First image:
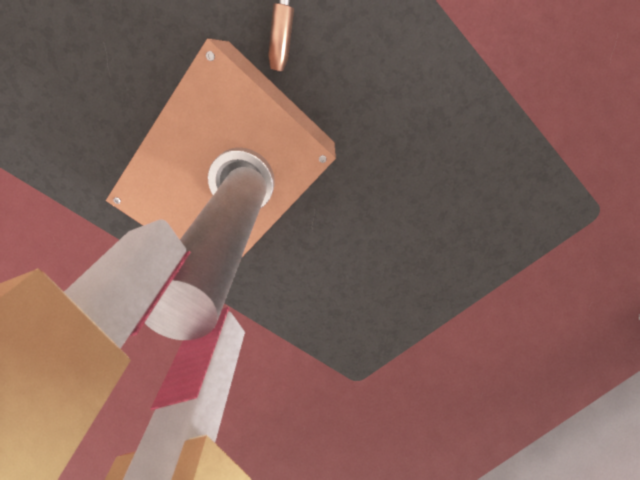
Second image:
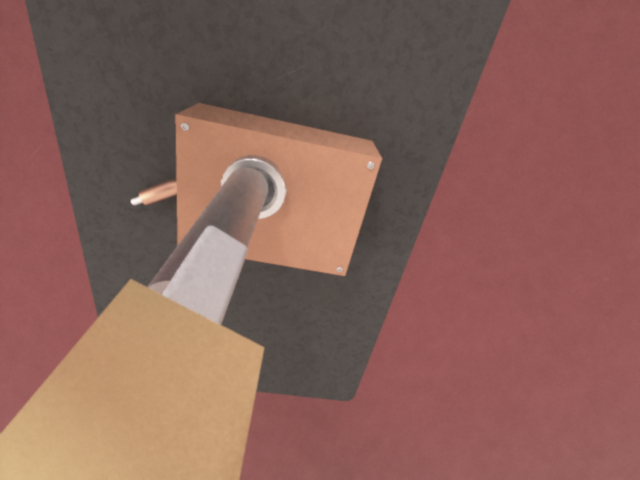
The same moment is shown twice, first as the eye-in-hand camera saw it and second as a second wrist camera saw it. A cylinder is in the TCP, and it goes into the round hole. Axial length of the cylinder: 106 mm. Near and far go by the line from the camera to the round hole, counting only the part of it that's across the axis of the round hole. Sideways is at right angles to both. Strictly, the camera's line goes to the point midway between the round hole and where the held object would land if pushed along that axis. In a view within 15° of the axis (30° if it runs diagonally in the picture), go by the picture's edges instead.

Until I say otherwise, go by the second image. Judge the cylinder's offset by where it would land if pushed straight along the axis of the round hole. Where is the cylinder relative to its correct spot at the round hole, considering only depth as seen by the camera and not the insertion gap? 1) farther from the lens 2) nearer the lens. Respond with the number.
2
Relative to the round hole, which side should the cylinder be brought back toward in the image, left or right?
Right
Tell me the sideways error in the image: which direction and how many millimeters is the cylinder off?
Left, 3.8 mm
